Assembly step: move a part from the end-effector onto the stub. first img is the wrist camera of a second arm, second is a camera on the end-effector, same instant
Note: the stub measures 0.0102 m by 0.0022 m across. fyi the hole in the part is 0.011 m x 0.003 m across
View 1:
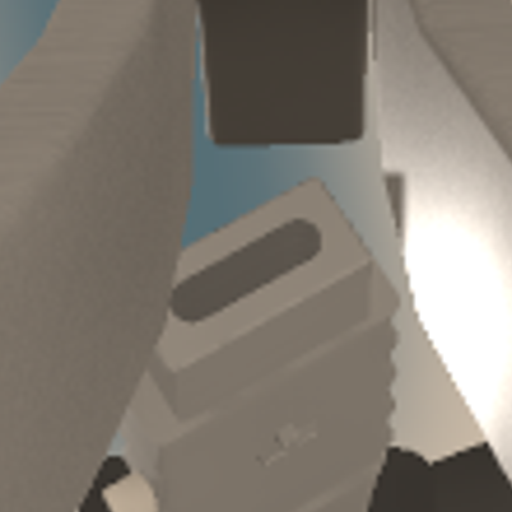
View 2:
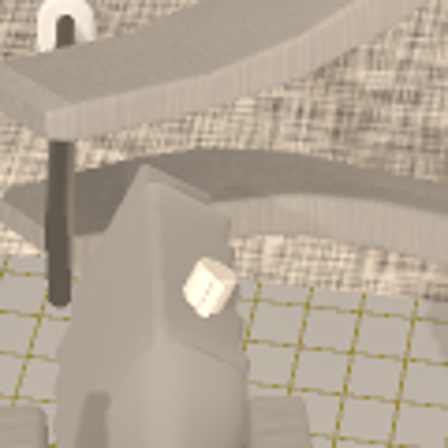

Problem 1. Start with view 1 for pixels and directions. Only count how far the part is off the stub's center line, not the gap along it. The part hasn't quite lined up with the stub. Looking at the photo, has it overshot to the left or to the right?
It has overshot to the left.
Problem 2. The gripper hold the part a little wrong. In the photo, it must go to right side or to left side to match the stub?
Right side
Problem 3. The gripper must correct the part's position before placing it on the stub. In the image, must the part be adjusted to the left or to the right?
To the right
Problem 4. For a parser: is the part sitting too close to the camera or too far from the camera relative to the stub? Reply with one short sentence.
It is too close to the camera.
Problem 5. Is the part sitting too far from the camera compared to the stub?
No
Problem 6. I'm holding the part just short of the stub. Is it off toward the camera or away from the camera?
It's off toward the camera.
